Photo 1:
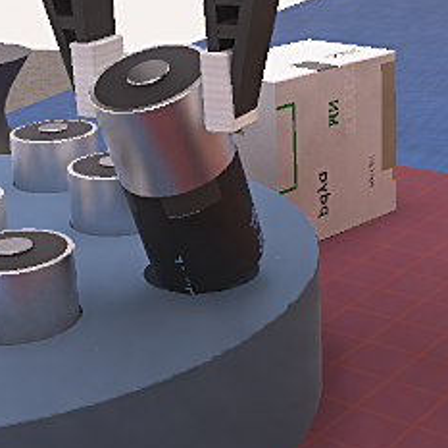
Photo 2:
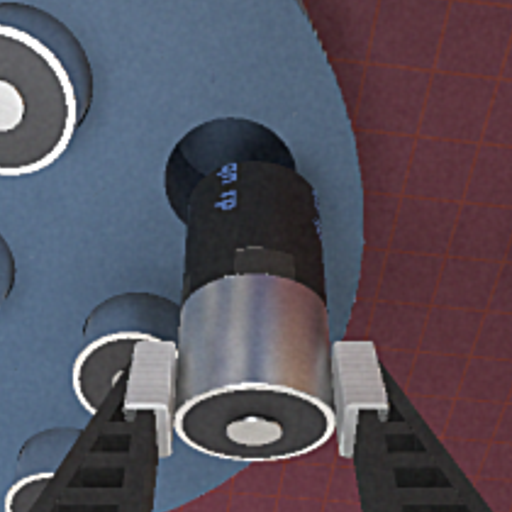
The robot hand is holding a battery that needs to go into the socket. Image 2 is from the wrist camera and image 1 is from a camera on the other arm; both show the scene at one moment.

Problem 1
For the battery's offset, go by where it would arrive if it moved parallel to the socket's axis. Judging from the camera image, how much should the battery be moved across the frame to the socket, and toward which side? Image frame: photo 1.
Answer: 2.3 mm toward the left
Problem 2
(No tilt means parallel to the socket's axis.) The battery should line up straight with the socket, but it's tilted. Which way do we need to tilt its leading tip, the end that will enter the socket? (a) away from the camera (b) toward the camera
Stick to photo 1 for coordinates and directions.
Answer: b
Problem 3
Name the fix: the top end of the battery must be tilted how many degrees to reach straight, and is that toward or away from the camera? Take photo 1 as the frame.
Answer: 17 degrees away from the camera
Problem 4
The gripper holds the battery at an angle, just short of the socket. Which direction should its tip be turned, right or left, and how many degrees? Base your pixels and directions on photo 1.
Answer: Left, 12 degrees
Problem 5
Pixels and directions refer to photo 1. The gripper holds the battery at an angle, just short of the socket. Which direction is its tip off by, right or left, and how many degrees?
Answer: Right, 12 degrees
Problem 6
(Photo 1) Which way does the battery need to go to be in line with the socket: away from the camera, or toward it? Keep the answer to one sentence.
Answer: It needs to go away from the camera.
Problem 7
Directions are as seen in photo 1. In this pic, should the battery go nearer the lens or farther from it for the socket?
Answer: Farther
